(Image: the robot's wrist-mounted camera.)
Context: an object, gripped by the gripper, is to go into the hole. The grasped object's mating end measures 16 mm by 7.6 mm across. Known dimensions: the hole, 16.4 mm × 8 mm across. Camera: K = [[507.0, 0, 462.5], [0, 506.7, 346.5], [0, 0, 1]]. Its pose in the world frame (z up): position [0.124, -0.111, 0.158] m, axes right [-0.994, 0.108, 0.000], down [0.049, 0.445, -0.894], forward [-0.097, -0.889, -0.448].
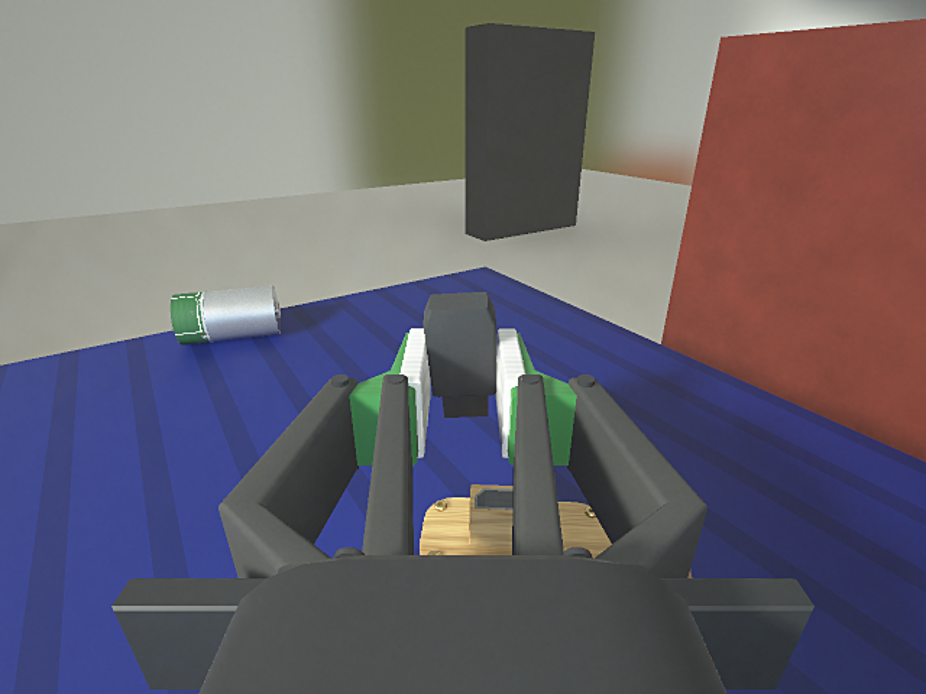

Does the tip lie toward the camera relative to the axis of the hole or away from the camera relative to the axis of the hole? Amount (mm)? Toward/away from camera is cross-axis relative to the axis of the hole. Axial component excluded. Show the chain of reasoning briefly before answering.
Tip at x=466, y=409, hole at x=501, y=499
Gap along the axis ≈ 17.8 mm
Pushed straight in, it lands at x=466, y=448
Its miss has a component of 49.3 px away from the camera
Scale that way ≈ 1.86 px/mm
Offset = 49.3 / 1.86 = 26.5 mm
=> away, 26.5 mm
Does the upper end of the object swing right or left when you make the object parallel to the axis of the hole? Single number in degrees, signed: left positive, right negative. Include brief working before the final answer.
Tip at x=466, y=409
50 mm back along its center line: x=458, y=301
If it were straight, that would be at x=466, y=280
The difference has a component of 6.1 px left
At about 3.2 px/mm, that's 6.1 / 3.2 = 1.9 mm
Its upper end leans asin(1.9 / 50) = 2° that way, so its tip points right
=> -2
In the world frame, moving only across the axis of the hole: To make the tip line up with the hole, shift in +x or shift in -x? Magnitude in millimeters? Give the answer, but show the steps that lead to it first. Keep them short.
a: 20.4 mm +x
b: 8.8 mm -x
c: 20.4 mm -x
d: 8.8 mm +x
Move right ≈ 13.2 mm, along [-0.99, 0.16, 0.00]
Move away from the camera ≈ -26.6 mm, along [-0.16, -0.99, 0.00]
x: 13.2 × -0.99 + -26.6 × -0.16 = -8.8 mm
=> b
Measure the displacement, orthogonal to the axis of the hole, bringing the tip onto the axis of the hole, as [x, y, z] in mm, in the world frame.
[-8.8, 28.3, 0.0]
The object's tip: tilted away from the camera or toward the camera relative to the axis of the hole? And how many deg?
away, 16°
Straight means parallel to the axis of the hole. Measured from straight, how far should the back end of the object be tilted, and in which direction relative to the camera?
16°, away from the camera
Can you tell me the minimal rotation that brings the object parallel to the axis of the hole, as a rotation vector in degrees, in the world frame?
[16, -5, 0]
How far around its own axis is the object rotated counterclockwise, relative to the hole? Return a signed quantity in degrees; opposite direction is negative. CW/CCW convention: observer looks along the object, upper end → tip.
+3
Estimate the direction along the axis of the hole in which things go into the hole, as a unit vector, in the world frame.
[0.00, 0.00, -1.00]
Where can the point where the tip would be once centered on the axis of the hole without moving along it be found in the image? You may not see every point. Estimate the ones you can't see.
x=503, y=456
